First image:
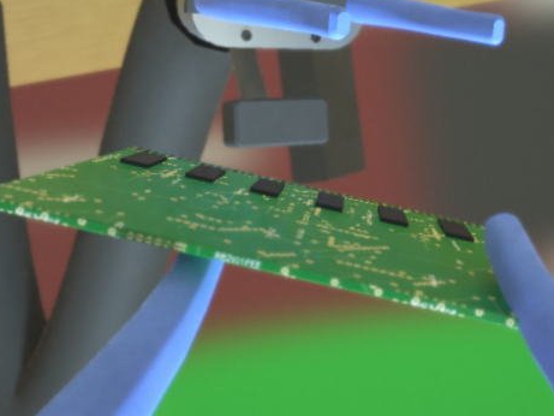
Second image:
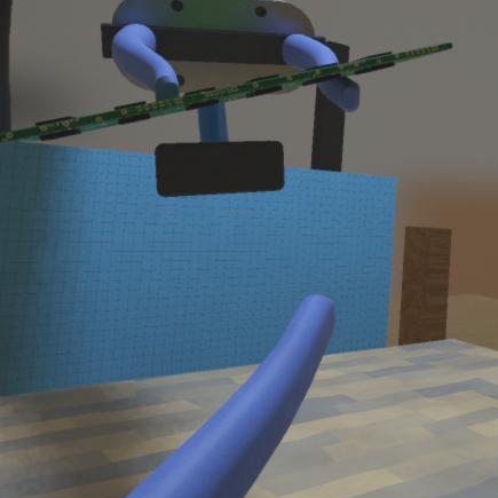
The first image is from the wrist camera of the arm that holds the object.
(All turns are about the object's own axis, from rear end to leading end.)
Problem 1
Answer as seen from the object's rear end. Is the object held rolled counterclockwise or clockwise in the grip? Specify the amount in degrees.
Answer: clockwise, 13°
